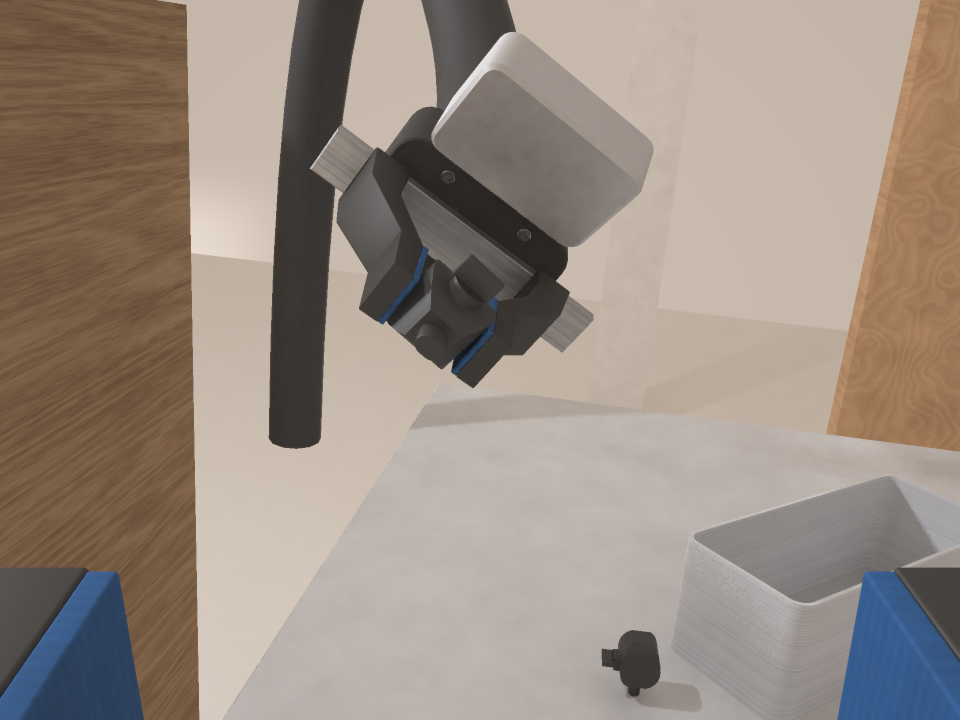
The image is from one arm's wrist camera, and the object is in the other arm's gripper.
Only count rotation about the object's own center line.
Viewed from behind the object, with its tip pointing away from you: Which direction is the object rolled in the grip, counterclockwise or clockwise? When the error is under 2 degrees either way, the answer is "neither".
Counterclockwise

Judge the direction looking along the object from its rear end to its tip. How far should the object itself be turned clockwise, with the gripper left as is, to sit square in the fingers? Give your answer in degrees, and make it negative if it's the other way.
5
